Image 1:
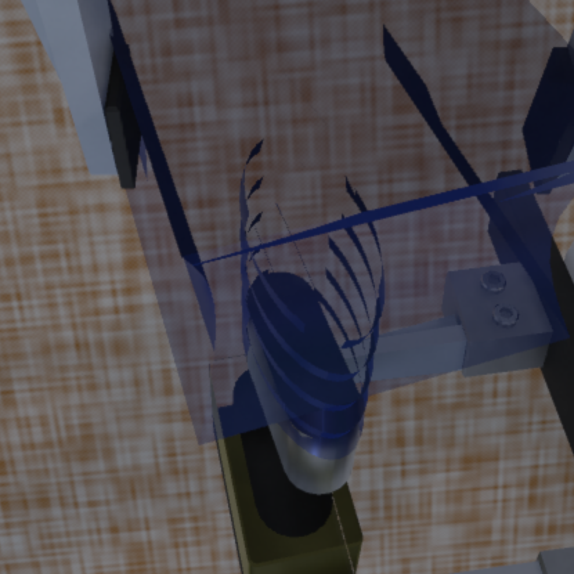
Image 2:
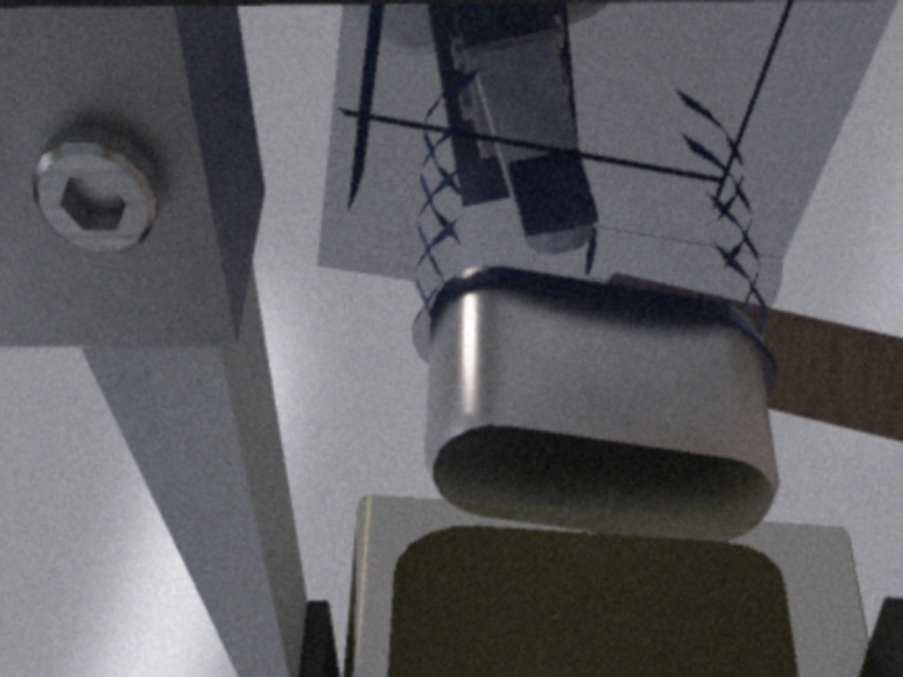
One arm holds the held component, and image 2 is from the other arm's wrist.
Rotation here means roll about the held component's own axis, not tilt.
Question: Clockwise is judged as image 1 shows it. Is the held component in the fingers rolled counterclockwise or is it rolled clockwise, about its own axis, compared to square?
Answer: Counterclockwise
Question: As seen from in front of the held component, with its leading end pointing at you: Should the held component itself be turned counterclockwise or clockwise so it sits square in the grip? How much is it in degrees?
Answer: Counterclockwise, 19°
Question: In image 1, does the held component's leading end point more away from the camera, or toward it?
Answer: Away
